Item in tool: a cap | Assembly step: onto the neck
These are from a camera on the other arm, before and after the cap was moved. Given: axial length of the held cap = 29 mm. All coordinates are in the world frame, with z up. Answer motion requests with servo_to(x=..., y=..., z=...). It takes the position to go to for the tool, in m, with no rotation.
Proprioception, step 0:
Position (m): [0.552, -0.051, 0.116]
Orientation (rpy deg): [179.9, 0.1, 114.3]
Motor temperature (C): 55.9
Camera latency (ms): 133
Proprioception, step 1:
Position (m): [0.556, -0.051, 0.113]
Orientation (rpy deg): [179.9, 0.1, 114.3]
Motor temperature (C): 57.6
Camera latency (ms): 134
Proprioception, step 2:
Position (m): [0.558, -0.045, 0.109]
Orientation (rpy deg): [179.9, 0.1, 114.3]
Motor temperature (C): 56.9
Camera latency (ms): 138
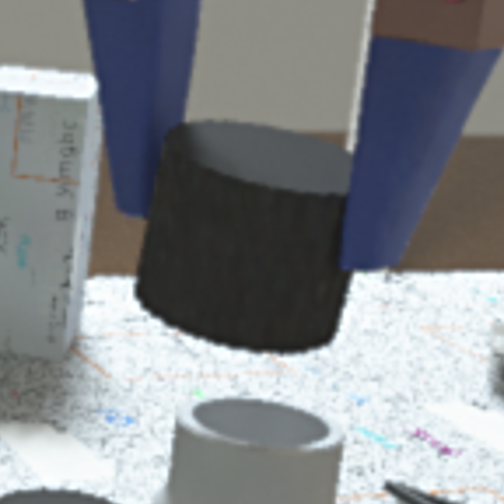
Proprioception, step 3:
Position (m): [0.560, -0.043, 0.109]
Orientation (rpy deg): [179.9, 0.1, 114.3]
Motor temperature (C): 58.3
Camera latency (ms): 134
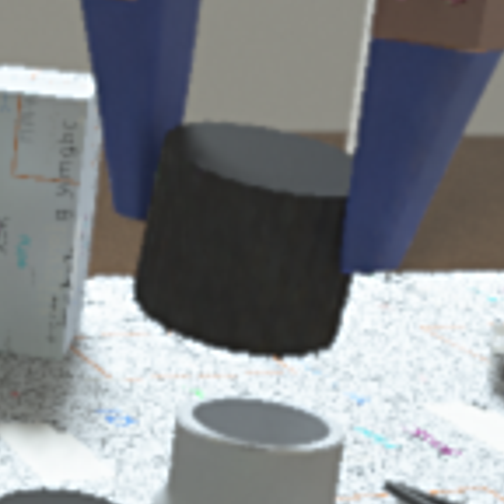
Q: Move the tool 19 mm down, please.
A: servo_to(x=0.560, y=-0.043, z=0.090)
